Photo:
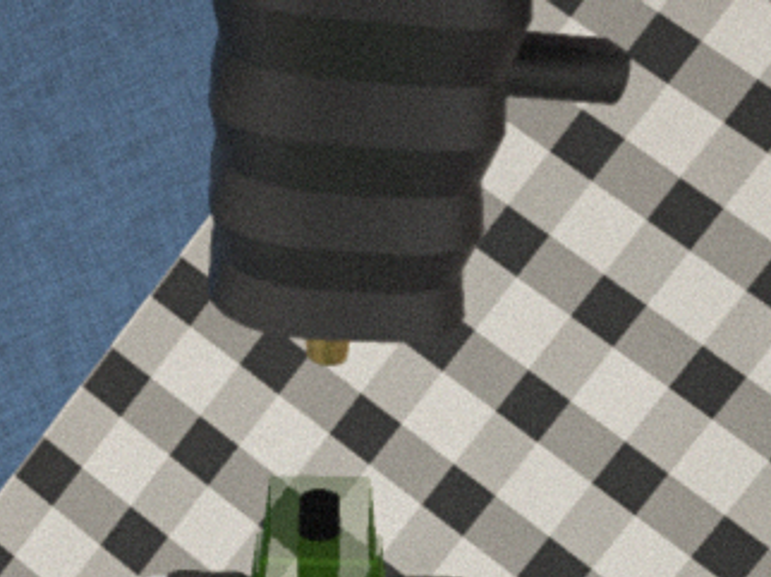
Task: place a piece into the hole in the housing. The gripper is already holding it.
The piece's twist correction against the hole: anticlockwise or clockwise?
The twist correction is clockwise.
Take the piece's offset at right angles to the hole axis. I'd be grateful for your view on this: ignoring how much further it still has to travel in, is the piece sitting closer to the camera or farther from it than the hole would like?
farther
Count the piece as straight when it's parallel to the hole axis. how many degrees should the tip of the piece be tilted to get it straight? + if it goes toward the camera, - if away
+10°
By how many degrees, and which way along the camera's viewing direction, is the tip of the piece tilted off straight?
10° away from the camera
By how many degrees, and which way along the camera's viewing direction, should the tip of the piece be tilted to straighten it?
10° toward the camera
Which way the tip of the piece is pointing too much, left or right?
It points too much to the left.
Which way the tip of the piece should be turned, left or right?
It should be turned to the right.
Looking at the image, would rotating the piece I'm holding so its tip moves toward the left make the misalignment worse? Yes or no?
Yes
